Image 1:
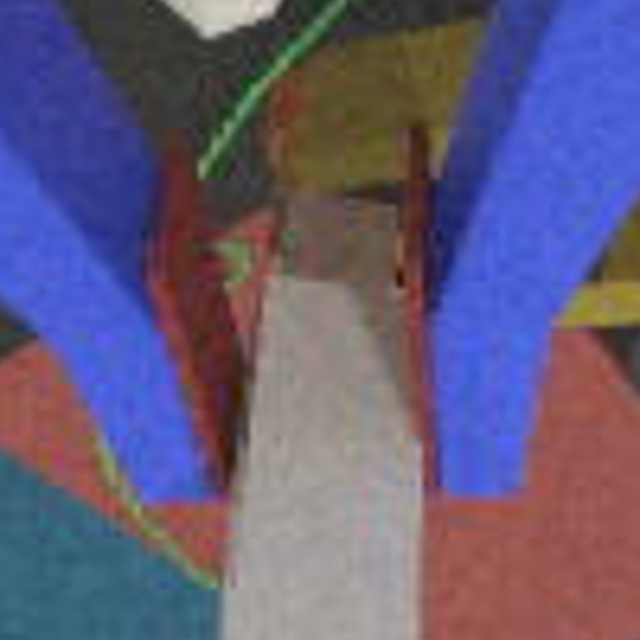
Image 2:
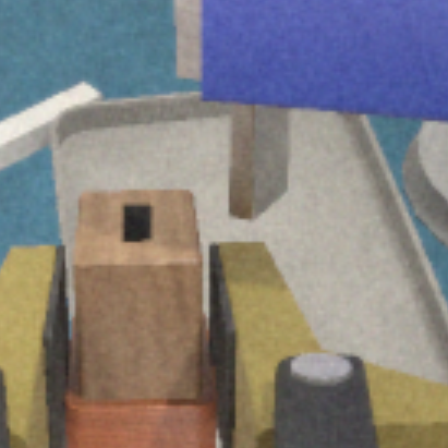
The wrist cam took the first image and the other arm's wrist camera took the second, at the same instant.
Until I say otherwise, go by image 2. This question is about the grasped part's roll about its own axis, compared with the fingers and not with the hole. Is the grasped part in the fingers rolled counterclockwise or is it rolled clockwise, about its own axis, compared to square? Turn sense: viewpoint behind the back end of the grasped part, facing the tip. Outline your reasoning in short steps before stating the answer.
Across its tip, its midline runs from (248, 202) to (270, 206)
Square in the fingers, that would run from (247, 203) to (271, 204)
So it's rolled about 16° clockwise
Final answer: clockwise
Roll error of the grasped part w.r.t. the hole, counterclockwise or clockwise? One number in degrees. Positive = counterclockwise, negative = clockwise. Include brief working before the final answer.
Across its tip, its midline runs from (248, 202) to (270, 206)
Matched to the hole, that would run from (247, 204) to (271, 203)
So it's rolled about 29° clockwise
Final answer: -29
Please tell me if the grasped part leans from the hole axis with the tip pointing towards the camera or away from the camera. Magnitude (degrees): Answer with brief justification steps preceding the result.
If it were straight, the grasped part would be seen about 69° from end-on
It's seen about 69° from end-on
Its back end leans 69 - 69 = 0°
Final answer: 0°
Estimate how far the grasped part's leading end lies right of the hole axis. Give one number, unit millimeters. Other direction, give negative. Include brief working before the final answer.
Tip at (259, 204), hole at (137, 222)
Gap along the axis ≈ 1.8 mm
Pushed straight in, it lands at (258, 220)
Its miss has a component of 122.0 px right
Scale that way ≈ 10.13 px/mm
Offset = 122.0 / 10.13 = 12.0 mm
Final answer: 12.0
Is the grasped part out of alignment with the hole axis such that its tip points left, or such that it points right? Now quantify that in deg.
0°
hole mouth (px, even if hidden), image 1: (383, 278)
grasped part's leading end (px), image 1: (343, 207)
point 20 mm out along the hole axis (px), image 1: (373, 458)
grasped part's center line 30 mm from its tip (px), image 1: (321, 503)
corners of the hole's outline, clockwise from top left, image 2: (122, 204), (151, 204), (152, 240), (121, 241)
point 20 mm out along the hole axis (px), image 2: (133, 23)
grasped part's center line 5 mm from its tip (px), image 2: (260, 156)
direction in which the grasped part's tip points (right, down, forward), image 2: [0.01, 0.90, 0.44]
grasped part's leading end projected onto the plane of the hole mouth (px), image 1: (344, 192)
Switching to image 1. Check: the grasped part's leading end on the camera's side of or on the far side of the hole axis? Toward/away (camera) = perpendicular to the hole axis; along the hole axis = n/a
camera's side
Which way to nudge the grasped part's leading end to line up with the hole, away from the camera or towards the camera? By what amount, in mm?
away, 11.4 mm
